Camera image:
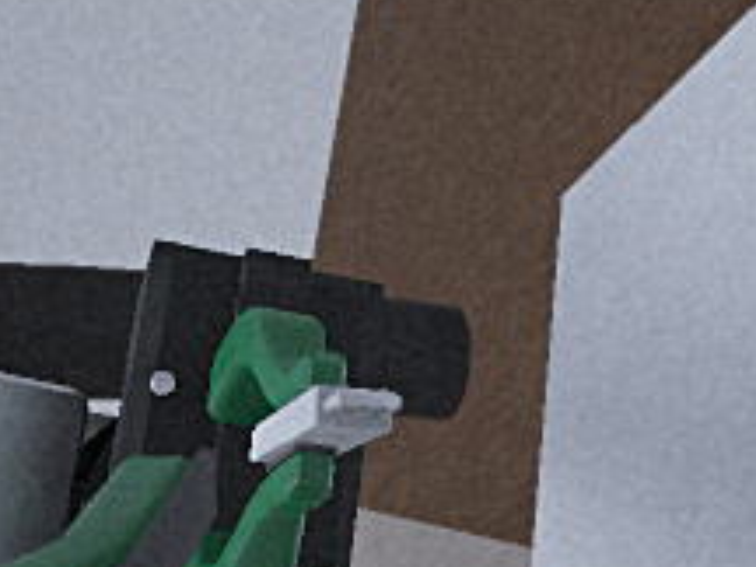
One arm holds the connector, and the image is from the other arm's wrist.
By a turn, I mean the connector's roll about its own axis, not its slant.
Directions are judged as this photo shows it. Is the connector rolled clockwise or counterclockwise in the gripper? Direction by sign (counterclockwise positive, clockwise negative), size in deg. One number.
5

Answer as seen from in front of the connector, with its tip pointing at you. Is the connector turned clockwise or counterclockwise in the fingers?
Counterclockwise

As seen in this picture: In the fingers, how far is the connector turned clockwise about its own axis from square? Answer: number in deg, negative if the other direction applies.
-5
